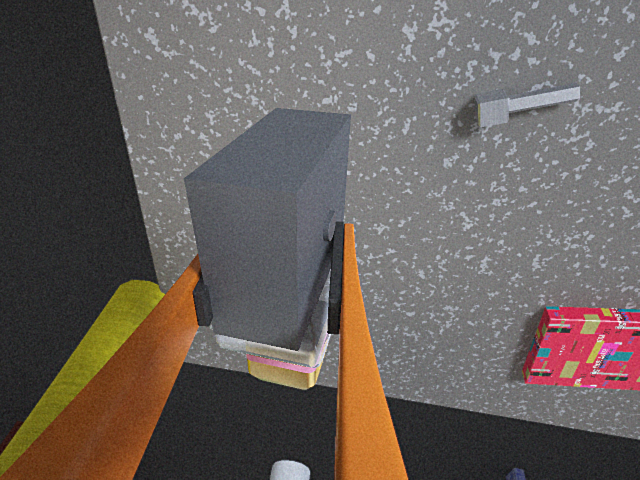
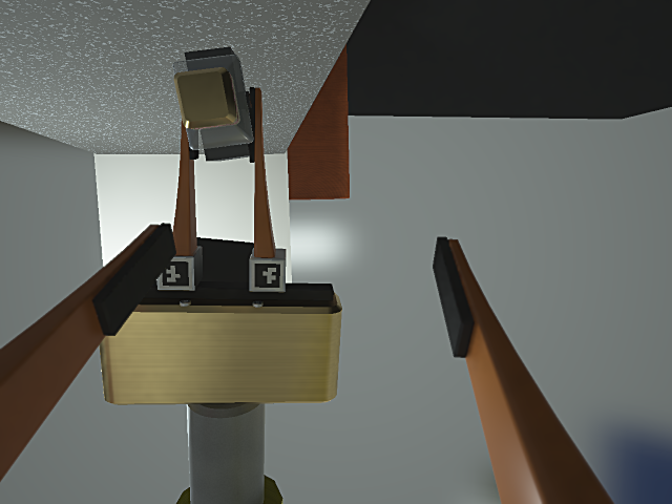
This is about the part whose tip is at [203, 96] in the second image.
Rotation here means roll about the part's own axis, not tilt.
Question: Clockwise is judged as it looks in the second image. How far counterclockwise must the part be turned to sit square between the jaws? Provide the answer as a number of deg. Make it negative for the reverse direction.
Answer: -11
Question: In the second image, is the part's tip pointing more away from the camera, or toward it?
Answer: toward
